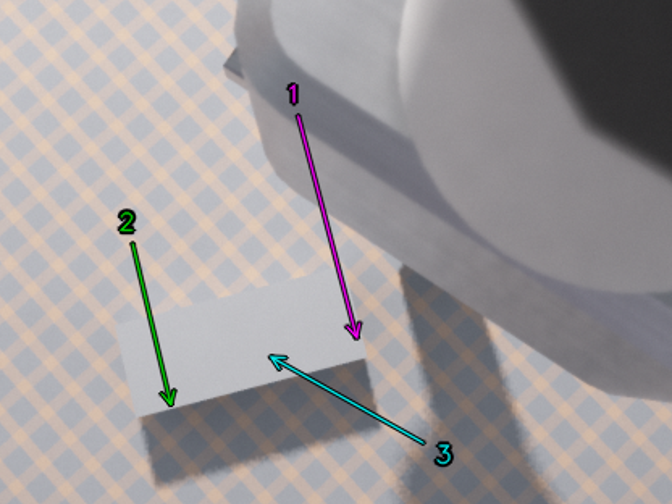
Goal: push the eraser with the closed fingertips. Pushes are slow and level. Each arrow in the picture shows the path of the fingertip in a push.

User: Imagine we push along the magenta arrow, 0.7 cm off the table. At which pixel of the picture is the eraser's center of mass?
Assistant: (243, 341)

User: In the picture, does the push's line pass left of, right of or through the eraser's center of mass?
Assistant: Right of it

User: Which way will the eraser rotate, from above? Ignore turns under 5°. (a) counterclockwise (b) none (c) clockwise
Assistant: c
